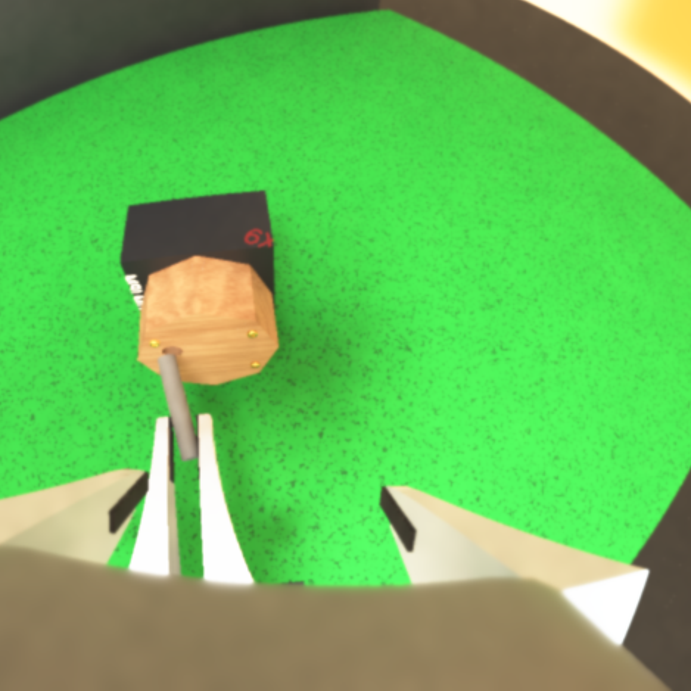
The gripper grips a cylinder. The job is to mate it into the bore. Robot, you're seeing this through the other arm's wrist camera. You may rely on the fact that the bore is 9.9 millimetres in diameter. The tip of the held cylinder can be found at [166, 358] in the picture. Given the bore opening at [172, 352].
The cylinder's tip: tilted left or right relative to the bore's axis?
Left
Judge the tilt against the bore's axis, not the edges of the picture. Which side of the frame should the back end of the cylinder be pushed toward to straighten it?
Left
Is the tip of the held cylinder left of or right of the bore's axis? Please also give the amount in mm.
2.9 mm left
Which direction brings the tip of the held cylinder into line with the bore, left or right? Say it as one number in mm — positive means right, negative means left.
+2.9
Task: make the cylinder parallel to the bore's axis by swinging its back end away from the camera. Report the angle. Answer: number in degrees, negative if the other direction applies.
-9
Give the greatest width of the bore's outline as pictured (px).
20
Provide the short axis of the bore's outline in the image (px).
10
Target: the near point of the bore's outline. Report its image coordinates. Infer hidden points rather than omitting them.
[172, 346]
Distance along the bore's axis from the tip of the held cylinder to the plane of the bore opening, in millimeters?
3.2 mm
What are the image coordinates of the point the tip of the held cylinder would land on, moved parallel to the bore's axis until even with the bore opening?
[166, 352]
